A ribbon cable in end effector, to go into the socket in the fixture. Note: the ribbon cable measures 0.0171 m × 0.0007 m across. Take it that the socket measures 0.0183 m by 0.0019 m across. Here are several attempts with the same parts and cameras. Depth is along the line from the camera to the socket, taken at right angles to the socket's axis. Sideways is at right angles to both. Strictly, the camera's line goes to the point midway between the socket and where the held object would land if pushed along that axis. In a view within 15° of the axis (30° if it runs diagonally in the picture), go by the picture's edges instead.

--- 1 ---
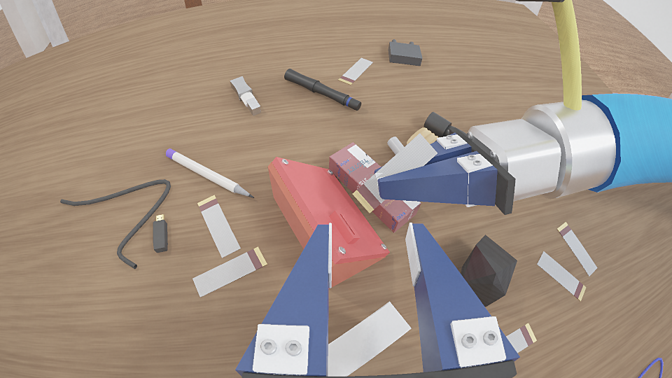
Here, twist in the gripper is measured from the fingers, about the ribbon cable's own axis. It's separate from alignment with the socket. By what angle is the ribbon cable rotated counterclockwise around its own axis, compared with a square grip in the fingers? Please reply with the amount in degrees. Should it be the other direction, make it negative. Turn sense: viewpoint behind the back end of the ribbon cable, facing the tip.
-27
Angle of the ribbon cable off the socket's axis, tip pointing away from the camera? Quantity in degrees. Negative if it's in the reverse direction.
-9
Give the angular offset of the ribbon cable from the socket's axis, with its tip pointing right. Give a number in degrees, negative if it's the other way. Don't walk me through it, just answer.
-4
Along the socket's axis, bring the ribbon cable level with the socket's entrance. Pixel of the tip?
(342, 222)
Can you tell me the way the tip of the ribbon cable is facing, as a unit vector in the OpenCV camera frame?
[-0.72, 0.65, 0.23]
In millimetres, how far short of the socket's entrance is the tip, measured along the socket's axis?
19.0 mm

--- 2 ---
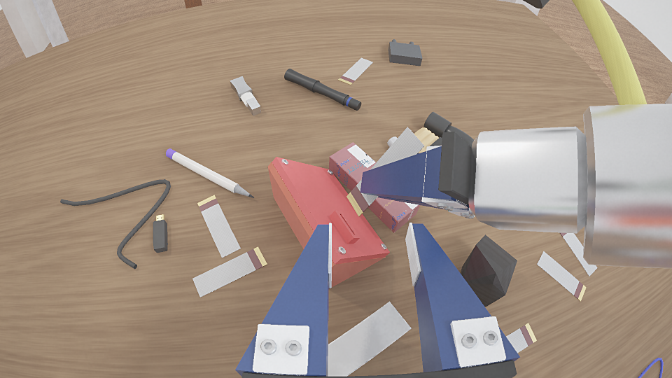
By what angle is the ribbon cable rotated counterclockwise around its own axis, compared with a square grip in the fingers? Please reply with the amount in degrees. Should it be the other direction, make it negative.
0
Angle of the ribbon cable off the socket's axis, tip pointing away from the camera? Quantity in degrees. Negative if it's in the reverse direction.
4
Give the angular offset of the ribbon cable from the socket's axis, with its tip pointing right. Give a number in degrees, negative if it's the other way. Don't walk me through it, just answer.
2
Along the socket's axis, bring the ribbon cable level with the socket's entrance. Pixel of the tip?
(334, 225)
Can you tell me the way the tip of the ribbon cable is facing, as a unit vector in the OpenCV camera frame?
[-0.58, 0.69, 0.43]
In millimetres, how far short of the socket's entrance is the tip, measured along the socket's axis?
18.3 mm

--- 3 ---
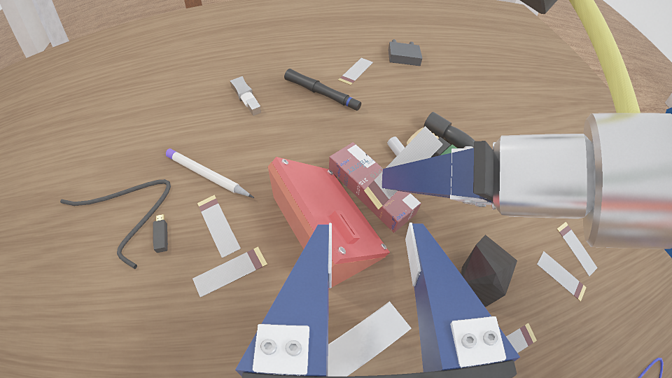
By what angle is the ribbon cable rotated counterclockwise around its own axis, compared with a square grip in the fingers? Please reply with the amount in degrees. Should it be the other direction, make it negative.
0
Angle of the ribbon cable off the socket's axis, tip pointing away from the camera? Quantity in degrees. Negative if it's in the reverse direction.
0
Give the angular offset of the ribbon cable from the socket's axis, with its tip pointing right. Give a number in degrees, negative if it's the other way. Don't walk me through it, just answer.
0
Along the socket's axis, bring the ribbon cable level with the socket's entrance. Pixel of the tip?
(347, 223)
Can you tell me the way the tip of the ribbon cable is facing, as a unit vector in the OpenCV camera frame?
[-0.63, 0.68, 0.38]
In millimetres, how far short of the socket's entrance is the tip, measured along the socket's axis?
24.5 mm
